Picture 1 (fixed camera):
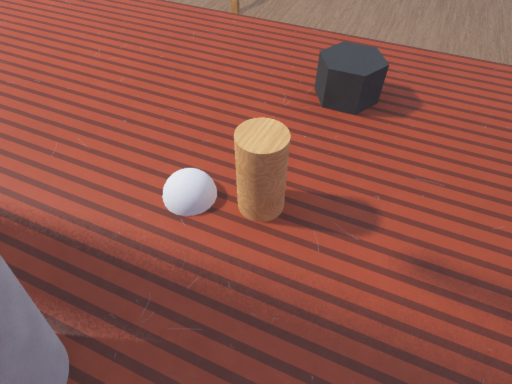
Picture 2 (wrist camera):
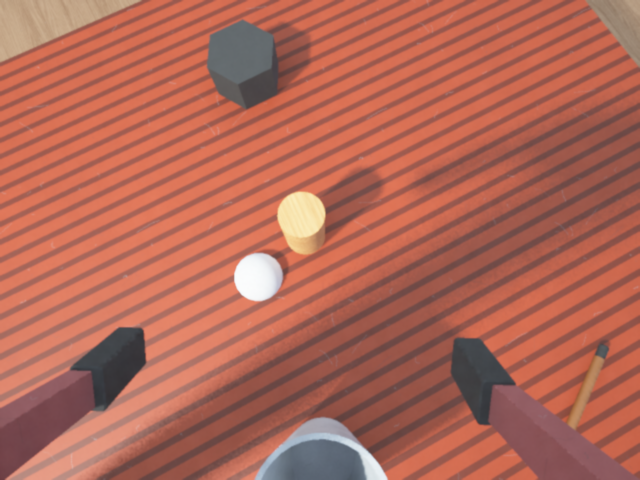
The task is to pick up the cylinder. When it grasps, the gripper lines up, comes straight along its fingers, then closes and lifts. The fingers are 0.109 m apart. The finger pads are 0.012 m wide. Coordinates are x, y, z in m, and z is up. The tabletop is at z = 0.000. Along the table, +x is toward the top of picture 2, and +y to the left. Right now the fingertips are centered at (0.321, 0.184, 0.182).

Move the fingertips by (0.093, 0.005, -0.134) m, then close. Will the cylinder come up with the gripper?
Yes.

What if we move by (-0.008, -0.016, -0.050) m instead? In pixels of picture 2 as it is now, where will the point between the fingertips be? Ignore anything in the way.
(337, 364)

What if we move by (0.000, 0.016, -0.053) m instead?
(271, 346)

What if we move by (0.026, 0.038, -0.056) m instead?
(229, 292)

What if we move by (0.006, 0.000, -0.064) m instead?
(306, 333)

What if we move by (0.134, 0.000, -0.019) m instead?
(303, 57)

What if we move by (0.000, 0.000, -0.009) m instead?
(299, 350)

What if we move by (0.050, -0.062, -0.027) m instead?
(442, 231)

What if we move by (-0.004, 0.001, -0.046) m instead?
(302, 354)
